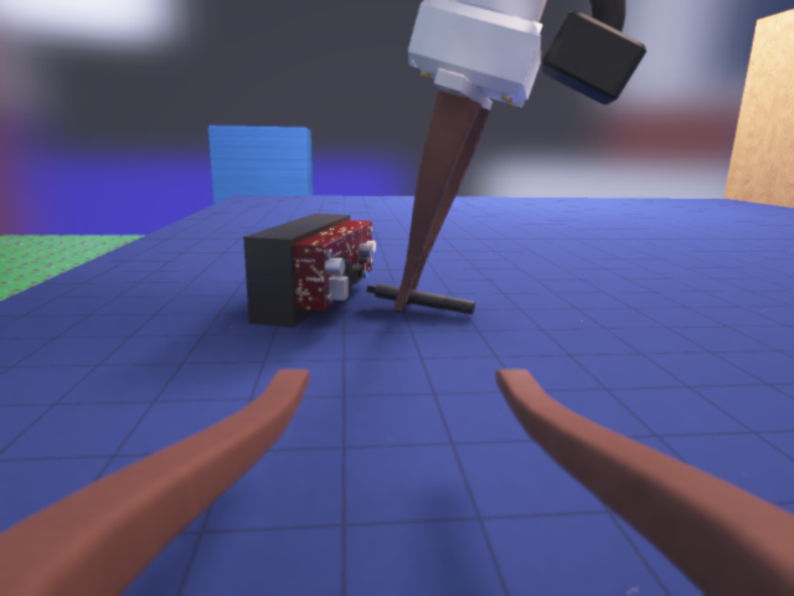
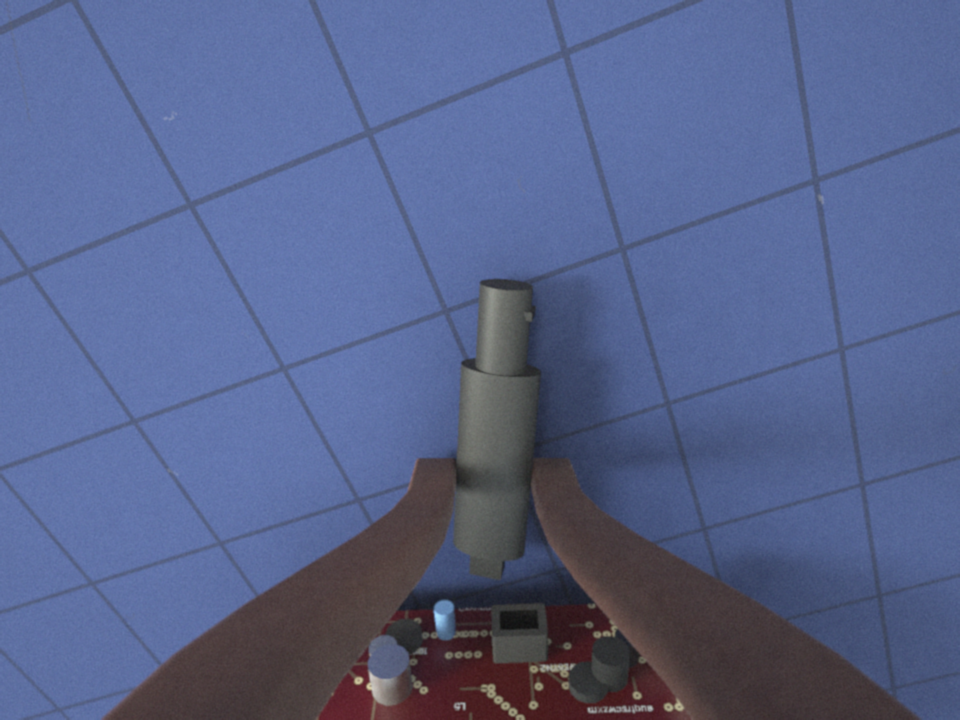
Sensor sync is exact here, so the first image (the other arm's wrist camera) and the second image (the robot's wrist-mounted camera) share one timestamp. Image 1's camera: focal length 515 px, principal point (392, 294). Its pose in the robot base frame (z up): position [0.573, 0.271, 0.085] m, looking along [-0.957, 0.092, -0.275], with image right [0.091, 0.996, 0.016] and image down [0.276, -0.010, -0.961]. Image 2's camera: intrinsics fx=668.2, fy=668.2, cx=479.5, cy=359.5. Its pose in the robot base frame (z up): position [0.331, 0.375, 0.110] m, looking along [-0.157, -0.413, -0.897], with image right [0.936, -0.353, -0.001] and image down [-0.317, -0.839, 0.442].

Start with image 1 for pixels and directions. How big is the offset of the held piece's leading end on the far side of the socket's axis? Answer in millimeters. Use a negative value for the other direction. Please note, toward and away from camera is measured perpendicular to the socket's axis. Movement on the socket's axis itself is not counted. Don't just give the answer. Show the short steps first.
Image 1: tip at (368, 288), socket at (360, 274)
Image 2: tip at (487, 571), socket at (518, 619)
Let g be the gap along the axis, d the offset away from image 1's camera, and s the offset downward in image 1
s ≈ 7.6 mm
In image 1 it looks 5.2 mm out along the axis: 0.96 g + 0.27 d = 5.2
In image 2 it looks -6.0 mm across the axis (right is positive): -0.97 d + 0.24 s = -6.0
Solving: g = 3.1 mm, d = 8.1 mm
Final answer: 8.1
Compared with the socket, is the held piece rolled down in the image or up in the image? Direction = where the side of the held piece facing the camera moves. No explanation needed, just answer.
Up
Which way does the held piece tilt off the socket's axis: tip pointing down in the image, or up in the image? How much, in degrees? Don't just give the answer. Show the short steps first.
Tip at (368, 288)
50 mm back along its center line: (457, 305)
If it were straight, that would be at (459, 295)
The difference has a component of 9.5 px down in the image
At about 1.89 px/mm, that's 9.5 / 1.89 = 5.0 mm
Its tail end leans asin(5.0 / 50) = 6° that way, so its tip points up in the image
Final answer: Up, 6°
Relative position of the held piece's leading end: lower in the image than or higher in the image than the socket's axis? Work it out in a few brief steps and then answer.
Tip at (368, 288), socket at (360, 274)
Gap along the axis ≈ 3.2 mm
Pushed straight in, it lands at (362, 288)
Its miss has a component of 13.9 px down in the image
Scale that way ≈ 1.83 px/mm
Offset = 13.9 / 1.83 = 7.6 mm
Final answer: Lower
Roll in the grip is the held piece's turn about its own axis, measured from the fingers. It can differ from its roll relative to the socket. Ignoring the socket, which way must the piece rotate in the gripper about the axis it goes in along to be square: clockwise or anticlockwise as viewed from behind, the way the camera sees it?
anticlockwise
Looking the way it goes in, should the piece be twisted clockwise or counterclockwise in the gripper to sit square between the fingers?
It should be twisted counterclockwise in the gripper.
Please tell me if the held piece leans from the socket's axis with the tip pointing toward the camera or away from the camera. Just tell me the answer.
Away
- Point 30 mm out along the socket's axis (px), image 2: (514, 490)
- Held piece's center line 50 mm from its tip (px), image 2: (502, 334)
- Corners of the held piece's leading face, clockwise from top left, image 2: (473, 562), (504, 568), (500, 580), (469, 574)
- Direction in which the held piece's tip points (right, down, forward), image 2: [-0.05, 0.93, 0.37]
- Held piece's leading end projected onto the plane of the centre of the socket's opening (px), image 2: (487, 583)
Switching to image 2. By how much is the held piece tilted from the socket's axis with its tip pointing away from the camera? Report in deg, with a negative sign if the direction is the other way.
-4
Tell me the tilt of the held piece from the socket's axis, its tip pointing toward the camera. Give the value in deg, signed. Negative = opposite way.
4
